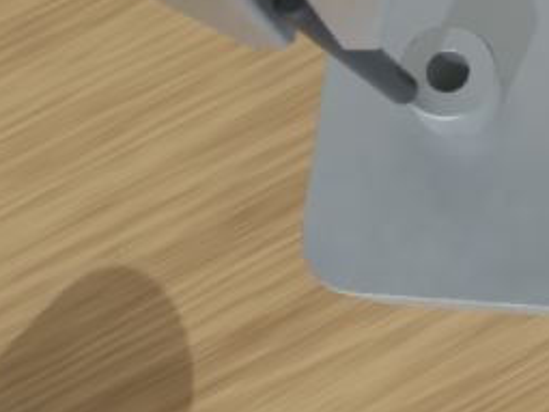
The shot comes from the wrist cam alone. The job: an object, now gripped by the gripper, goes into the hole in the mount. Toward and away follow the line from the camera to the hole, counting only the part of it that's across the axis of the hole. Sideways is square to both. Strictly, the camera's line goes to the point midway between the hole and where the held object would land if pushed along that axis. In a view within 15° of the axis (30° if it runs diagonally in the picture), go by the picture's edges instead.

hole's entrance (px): (447, 71)
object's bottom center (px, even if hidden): (403, 90)
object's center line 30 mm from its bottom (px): (330, 29)
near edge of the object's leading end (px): (409, 99)
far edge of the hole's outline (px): (436, 53)
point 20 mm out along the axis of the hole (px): (425, 28)
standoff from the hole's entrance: 1.7 mm
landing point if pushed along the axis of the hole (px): (405, 93)
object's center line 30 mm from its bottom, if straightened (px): (356, 23)
